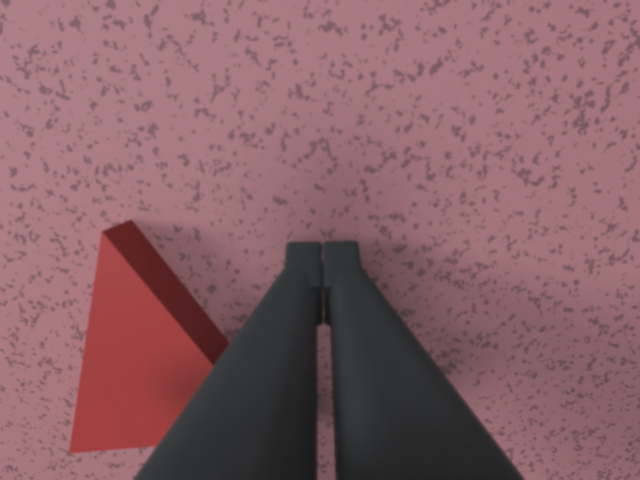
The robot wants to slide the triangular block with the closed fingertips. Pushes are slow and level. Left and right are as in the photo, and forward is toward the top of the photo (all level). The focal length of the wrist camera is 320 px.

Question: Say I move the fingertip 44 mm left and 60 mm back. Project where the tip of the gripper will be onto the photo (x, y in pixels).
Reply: (204, 415)

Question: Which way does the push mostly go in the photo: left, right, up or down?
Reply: down

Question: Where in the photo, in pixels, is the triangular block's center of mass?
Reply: (160, 368)

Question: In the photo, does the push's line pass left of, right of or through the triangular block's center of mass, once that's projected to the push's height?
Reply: Right of it

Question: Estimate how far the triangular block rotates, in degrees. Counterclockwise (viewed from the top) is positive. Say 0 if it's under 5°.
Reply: -48
